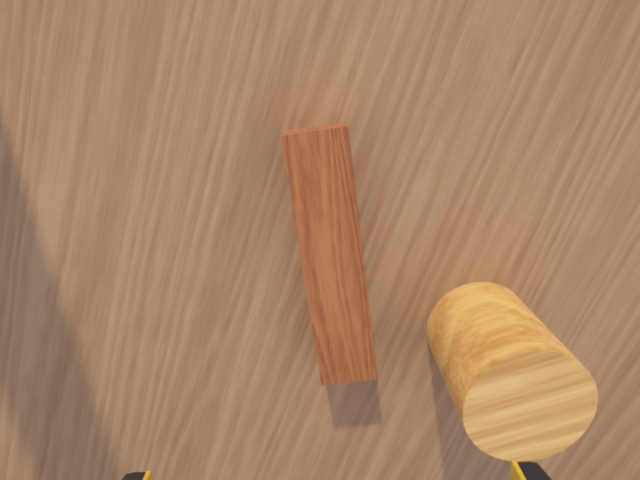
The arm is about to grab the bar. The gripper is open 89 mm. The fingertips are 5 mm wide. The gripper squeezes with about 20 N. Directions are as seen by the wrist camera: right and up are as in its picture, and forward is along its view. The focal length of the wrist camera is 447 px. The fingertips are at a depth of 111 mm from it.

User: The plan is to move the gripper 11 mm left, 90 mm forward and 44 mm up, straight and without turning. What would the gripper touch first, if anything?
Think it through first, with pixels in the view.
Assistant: Path of the gripper's tip: [331, 473] to [302, 270]
Height above the table: 135 mm to 36 mm
Nothing is in the way.
Answer: Nothing

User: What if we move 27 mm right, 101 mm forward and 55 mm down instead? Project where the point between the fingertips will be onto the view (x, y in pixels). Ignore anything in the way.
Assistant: [381, 479]

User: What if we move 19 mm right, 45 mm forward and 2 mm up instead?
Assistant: [380, 399]

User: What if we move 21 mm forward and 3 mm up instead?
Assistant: [329, 426]

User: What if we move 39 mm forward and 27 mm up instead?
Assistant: [328, 332]
